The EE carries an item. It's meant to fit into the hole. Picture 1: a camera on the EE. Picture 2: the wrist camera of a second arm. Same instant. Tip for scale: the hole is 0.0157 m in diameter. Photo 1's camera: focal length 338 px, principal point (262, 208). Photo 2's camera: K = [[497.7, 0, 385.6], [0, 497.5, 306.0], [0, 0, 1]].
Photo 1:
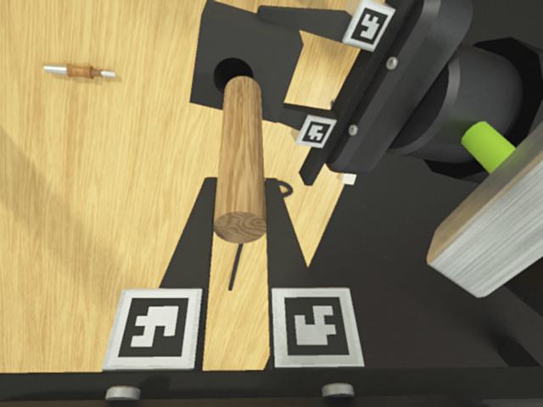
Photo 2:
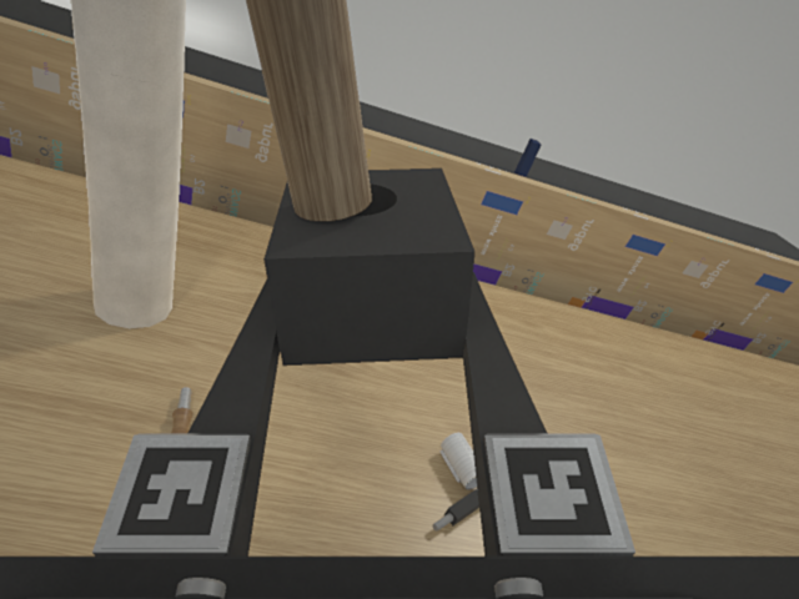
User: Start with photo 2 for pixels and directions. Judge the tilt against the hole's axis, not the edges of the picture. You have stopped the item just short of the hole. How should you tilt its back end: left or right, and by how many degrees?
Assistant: Right, 5°
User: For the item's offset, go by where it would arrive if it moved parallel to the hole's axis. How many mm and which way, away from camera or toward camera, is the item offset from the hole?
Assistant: 4 mm toward the camera.
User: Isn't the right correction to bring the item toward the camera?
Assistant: No
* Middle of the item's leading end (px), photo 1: (242, 93)
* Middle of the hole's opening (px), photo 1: (233, 78)
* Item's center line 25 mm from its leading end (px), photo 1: (242, 132)
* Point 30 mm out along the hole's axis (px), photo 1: (229, 117)
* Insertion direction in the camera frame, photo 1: [-0.02, -0.70, 0.72]
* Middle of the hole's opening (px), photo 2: (356, 198)
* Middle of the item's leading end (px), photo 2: (332, 202)
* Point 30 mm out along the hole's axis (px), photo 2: (347, 19)
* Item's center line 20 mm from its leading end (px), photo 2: (312, 86)
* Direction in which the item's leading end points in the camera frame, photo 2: [0.10, 0.79, 0.61]
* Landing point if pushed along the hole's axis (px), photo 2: (333, 209)
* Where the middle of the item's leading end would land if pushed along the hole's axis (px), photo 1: (242, 91)
